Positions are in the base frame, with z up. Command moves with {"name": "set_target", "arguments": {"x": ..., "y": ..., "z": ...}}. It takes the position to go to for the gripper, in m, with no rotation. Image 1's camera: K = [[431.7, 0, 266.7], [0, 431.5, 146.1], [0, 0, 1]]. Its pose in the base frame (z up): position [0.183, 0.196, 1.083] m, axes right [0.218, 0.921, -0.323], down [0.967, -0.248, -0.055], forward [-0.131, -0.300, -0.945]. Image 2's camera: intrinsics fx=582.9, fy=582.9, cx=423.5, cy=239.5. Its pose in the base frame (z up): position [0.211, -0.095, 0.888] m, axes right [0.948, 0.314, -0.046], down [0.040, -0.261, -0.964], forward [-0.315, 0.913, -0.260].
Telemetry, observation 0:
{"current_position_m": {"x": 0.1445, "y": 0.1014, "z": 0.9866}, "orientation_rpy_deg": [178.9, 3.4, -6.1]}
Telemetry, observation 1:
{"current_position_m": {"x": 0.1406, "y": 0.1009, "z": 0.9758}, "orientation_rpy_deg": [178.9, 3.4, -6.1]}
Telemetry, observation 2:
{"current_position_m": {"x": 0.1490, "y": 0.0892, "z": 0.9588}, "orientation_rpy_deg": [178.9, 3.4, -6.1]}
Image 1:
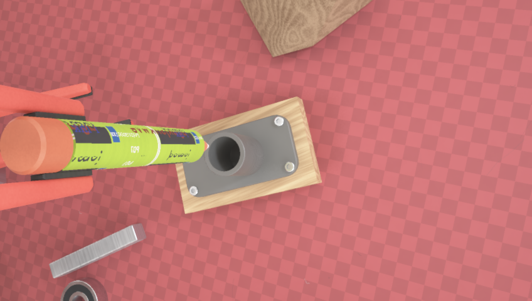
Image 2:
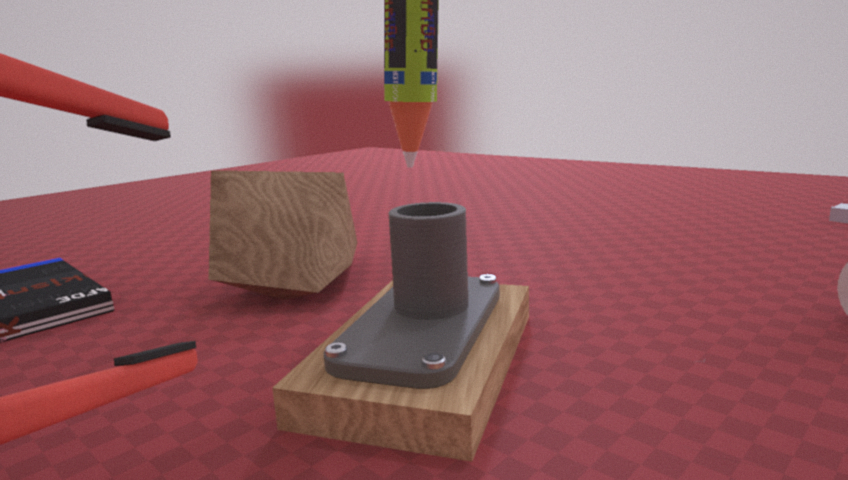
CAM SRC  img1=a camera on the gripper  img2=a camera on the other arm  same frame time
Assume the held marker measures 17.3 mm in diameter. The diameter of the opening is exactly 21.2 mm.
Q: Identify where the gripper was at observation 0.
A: {"x": 0.1445, "y": 0.1014, "z": 0.9866}
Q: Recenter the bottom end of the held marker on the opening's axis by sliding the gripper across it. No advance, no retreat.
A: {"name": "set_target", "arguments": {"x": 0.1536, "y": 0.0916, "z": 0.9588}}
